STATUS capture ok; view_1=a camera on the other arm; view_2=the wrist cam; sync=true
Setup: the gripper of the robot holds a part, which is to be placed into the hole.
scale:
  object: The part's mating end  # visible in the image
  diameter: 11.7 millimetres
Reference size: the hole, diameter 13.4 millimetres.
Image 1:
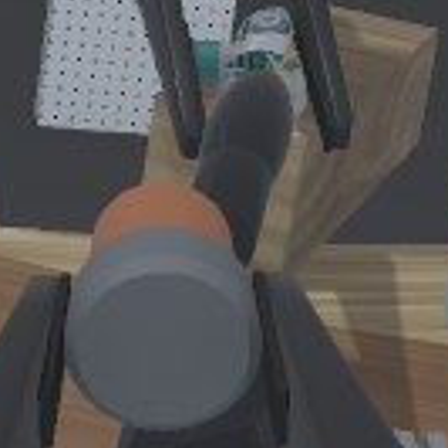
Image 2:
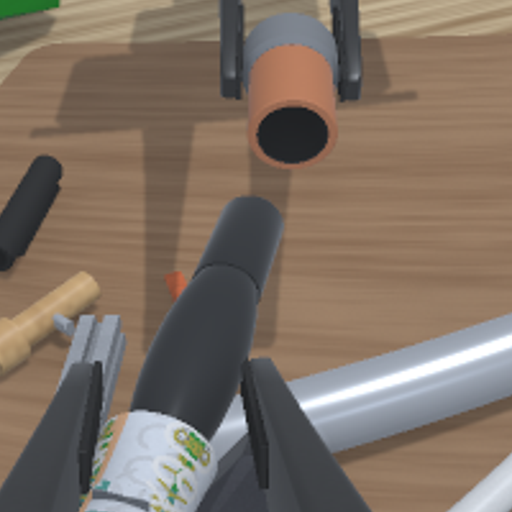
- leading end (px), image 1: (213, 244)
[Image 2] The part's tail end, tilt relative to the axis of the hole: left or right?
left
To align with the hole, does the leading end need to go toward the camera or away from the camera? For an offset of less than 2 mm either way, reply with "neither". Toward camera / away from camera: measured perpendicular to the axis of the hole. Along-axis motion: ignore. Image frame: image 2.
toward
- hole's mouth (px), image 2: (292, 135)
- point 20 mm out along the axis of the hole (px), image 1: (160, 197)
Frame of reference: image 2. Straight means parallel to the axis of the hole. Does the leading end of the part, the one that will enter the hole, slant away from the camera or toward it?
away
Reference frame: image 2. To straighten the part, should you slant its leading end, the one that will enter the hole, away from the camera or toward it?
toward
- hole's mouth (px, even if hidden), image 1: (161, 246)
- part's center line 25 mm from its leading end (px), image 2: (219, 304)
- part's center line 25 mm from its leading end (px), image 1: (237, 170)
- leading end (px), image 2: (252, 221)
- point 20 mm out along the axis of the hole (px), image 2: (294, 203)
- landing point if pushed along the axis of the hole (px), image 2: (254, 161)
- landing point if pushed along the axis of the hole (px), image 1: (219, 292)
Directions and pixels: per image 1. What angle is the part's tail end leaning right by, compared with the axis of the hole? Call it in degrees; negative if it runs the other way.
11.5
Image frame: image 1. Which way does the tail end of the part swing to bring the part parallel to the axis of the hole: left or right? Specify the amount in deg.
left, 11.5 degrees
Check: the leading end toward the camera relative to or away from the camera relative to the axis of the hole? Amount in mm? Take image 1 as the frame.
away, 7 mm
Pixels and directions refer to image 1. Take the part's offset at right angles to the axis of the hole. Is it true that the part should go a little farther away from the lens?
No
